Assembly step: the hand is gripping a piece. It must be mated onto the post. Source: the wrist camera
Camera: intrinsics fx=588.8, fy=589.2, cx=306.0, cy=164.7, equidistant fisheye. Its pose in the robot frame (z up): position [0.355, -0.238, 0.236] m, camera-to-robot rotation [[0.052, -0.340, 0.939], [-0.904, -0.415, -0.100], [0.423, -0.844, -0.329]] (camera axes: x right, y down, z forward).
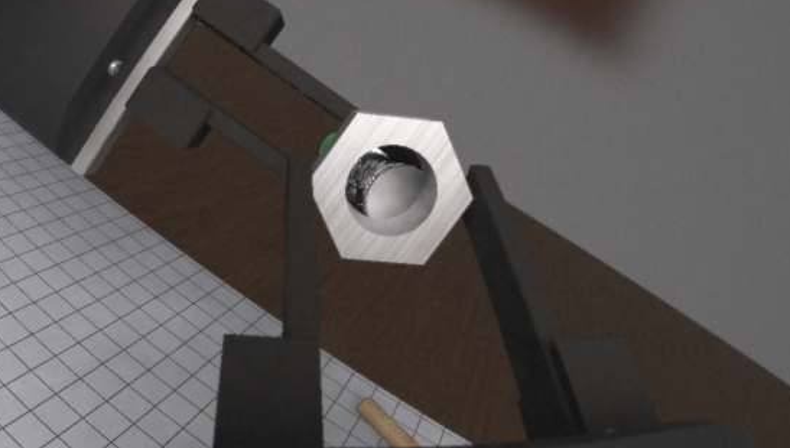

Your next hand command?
Swing the piece's tail end 4° to the right, pivoting on its leading end. Move the piece 7.6 mm to the right and 8.4 mm toward the bottom of the picture. Then guide it straight on.

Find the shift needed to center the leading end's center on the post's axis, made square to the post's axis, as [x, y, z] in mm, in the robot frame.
[-1.1, -10.4, -4.3]

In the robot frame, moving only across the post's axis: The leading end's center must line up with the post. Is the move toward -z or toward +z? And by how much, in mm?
4.3 mm -z

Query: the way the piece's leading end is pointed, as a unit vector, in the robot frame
[0.98, -0.05, -0.21]

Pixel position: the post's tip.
(401, 202)

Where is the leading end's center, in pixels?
(382, 178)

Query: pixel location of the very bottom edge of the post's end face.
(400, 235)

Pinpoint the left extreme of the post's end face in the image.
(367, 202)

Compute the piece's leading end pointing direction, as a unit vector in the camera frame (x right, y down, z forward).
[0.01, -0.14, 0.99]

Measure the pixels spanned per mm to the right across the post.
3.1

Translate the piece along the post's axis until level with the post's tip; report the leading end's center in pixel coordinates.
(378, 175)

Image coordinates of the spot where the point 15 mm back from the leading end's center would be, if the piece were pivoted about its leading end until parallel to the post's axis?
(392, 186)
